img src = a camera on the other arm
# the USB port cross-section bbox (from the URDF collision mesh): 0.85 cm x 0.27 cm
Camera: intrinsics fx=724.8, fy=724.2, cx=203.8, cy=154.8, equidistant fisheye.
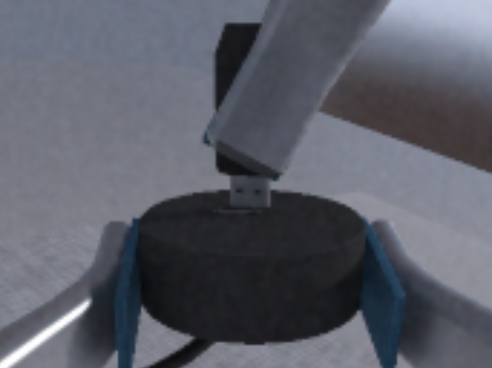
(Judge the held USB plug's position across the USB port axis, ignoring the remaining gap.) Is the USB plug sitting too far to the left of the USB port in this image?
No
